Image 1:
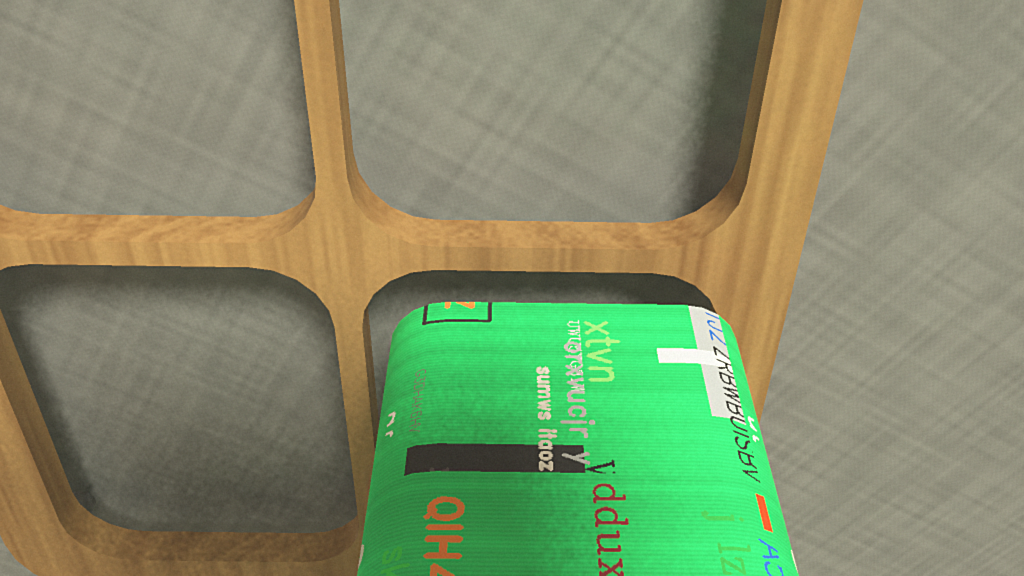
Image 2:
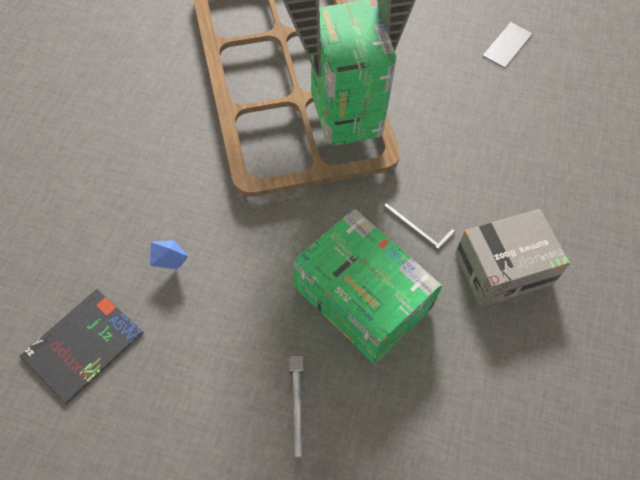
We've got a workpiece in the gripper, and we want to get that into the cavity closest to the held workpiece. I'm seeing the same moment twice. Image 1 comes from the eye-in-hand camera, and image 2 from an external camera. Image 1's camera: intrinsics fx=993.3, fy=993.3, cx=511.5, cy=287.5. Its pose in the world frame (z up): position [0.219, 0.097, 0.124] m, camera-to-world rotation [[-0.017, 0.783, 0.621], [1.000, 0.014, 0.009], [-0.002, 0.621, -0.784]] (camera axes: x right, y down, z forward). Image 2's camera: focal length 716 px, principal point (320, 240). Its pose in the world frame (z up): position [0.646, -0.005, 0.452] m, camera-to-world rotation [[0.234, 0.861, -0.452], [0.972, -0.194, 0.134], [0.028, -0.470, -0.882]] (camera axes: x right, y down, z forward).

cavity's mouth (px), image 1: (535, 437)
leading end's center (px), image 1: (555, 462)
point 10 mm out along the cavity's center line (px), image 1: (536, 487)
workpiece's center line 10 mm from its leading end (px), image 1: (558, 518)
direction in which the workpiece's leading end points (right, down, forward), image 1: [0.00, -0.62, 0.78]
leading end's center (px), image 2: (346, 109)
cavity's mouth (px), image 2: (344, 126)
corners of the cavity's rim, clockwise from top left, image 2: (302, 98), (365, 87), (388, 155), (322, 167)
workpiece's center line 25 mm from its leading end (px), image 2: (348, 87)
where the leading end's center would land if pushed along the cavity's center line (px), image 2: (345, 118)
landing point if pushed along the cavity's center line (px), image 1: (553, 407)
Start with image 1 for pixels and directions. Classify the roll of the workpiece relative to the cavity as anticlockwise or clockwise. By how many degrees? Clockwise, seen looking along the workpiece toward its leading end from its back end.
0.0°
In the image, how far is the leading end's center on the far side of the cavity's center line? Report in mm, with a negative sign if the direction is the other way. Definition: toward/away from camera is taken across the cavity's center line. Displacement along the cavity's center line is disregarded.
-6.4
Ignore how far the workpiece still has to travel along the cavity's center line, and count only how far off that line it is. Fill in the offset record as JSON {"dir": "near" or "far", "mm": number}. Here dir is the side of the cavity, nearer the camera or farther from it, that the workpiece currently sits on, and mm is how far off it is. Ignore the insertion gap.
{"dir": "near", "mm": 6.4}
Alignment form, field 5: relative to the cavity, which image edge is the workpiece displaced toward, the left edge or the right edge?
Right edge
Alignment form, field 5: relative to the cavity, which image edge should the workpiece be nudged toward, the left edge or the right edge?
Left edge
